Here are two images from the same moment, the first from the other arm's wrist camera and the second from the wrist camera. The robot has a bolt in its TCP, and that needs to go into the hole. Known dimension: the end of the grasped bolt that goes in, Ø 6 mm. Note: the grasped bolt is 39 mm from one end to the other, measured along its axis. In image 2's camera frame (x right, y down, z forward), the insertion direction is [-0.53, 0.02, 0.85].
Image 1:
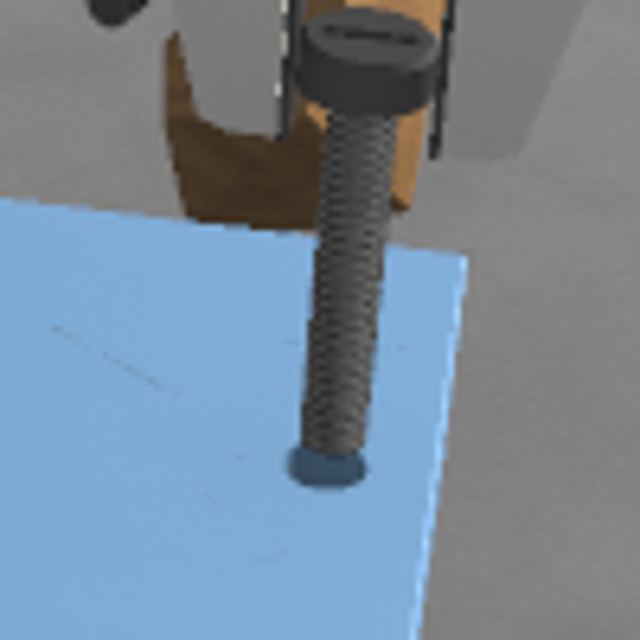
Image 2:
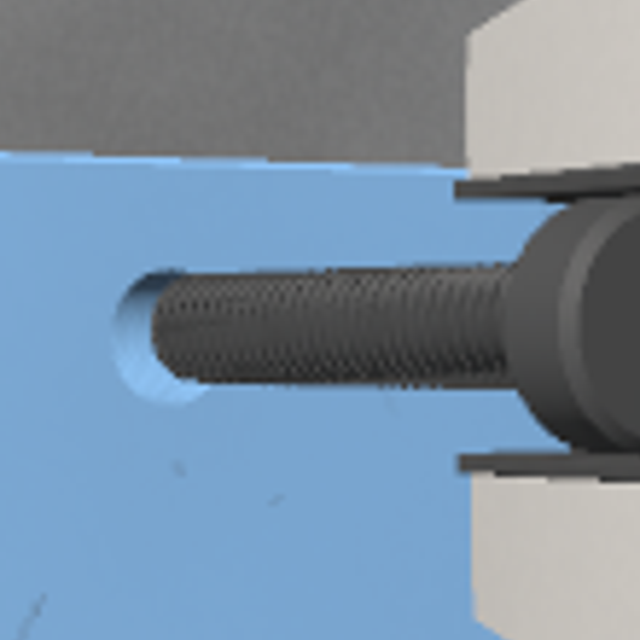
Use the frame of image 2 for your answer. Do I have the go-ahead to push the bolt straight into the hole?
Yes. It's lined up and straight, so push it straight in.
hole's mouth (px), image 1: (324, 465)
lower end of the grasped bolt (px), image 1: (332, 439)
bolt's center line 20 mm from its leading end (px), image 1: (351, 238)
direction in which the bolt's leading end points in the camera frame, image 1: [-0.09, 0.83, 0.55]
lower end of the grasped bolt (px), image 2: (193, 328)
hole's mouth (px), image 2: (170, 337)
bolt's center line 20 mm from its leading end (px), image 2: (415, 327)
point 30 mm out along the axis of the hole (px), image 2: (512, 335)
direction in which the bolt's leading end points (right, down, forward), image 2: [-0.53, 0.02, 0.85]
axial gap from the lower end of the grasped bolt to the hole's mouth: 2.7 mm
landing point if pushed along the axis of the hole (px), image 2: (167, 328)
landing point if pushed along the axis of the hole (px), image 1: (330, 465)
